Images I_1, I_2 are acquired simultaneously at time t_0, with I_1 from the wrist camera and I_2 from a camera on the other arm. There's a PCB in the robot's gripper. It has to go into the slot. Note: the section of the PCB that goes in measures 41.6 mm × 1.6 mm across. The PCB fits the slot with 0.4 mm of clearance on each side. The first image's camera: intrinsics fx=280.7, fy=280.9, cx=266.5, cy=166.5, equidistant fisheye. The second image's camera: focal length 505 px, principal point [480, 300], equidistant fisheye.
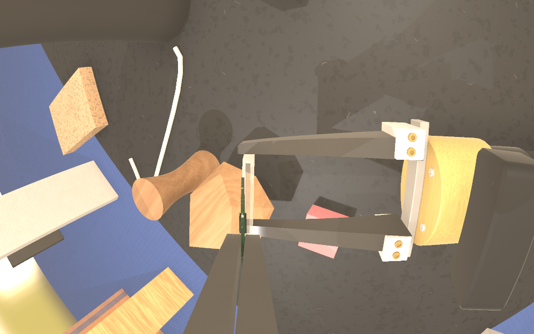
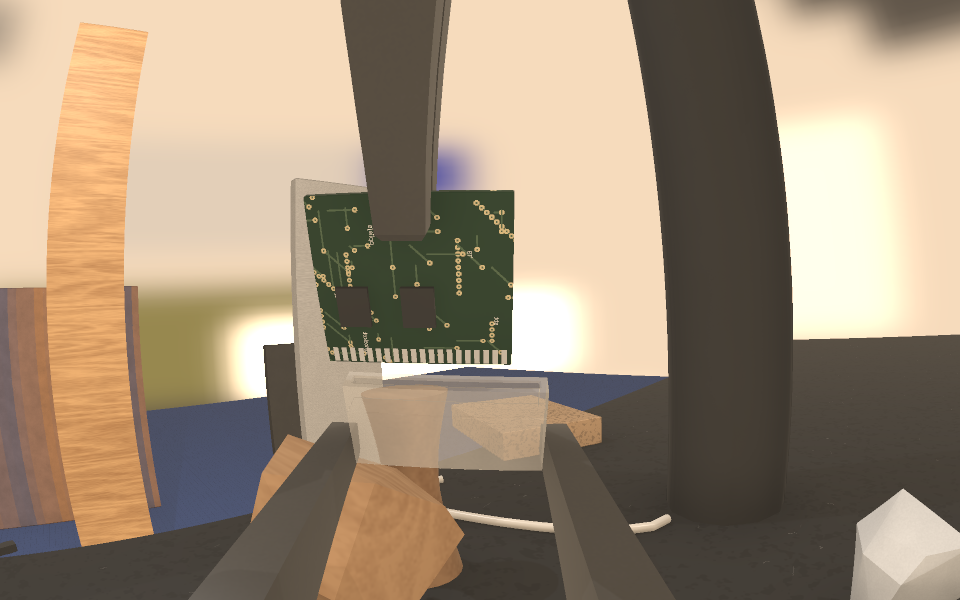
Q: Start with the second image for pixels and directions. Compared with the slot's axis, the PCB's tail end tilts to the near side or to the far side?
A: Near side

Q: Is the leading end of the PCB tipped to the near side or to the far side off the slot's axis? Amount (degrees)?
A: 3.1 deg to the far side

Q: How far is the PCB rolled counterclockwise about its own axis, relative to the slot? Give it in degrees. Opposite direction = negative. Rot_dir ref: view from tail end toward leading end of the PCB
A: 0.4

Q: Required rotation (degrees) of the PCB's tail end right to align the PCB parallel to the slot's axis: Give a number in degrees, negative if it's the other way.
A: 1.0

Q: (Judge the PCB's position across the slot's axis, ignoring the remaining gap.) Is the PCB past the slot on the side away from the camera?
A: Yes

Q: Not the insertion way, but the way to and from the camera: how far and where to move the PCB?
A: 3.3 mm closer to the camera
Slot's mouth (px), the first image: [247, 200]
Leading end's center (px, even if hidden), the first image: [242, 212]
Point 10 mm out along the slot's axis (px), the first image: [246, 207]
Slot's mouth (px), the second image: [444, 382]
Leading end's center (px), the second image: [418, 362]
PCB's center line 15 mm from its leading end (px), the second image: [413, 303]
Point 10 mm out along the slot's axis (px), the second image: [443, 343]
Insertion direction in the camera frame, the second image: [0.00, 0.91, 0.41]
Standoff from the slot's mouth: 3.8 mm
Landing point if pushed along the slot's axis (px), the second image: [419, 376]
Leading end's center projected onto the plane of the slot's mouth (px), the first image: [243, 210]
